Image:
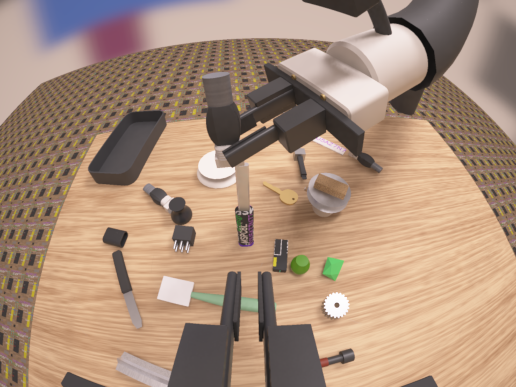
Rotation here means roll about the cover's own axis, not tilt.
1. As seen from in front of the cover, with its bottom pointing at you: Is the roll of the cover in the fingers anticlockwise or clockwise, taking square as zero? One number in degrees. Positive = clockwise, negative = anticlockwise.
-24
